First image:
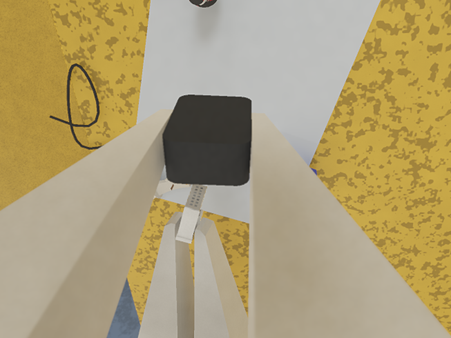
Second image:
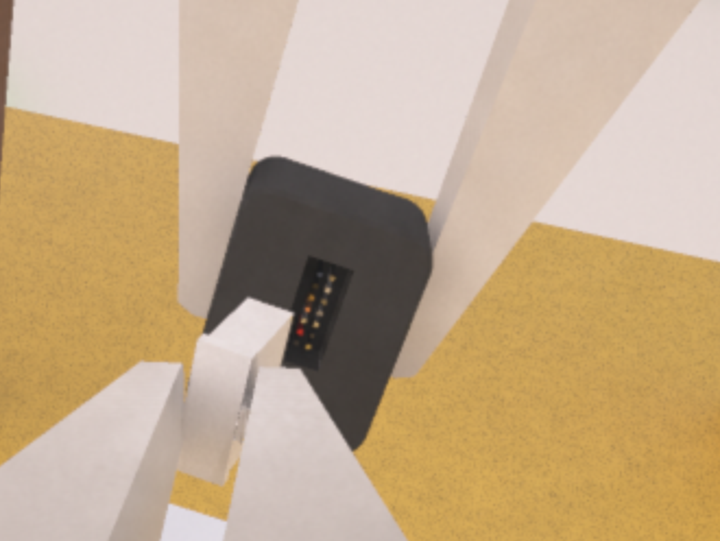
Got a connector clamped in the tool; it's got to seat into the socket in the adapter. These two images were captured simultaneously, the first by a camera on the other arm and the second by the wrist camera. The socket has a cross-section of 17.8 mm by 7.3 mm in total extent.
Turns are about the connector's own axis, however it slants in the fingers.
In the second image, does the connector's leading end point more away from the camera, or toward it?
away
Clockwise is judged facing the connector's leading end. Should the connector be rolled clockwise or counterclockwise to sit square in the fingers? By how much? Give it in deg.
clockwise, 11.9°
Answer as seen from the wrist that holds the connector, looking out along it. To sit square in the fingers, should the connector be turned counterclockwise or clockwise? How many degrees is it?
counterclockwise, 11.9°
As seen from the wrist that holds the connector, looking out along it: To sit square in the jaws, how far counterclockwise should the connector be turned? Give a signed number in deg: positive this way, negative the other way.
+11.9
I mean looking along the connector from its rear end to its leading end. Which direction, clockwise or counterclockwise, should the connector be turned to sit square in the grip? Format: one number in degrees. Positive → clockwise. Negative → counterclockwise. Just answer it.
-11.9
